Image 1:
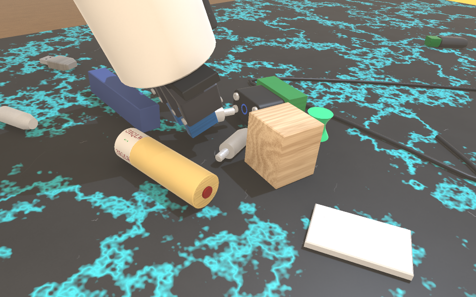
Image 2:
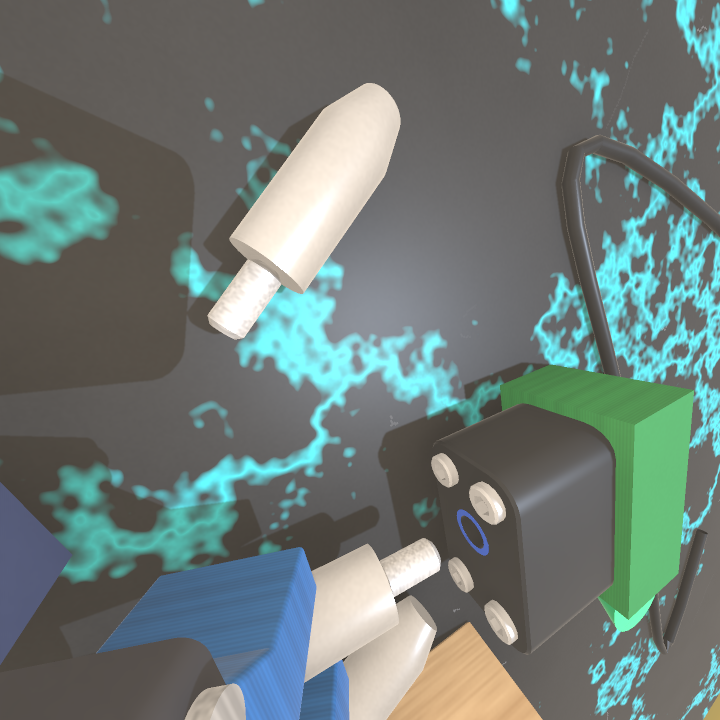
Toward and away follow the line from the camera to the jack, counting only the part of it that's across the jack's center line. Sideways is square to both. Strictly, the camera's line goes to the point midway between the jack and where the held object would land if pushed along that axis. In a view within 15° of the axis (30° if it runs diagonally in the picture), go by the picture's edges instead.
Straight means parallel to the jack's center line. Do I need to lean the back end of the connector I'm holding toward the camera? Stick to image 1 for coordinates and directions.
Yes.
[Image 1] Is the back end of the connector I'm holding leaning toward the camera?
No.
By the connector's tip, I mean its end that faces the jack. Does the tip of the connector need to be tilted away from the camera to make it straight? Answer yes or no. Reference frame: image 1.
yes
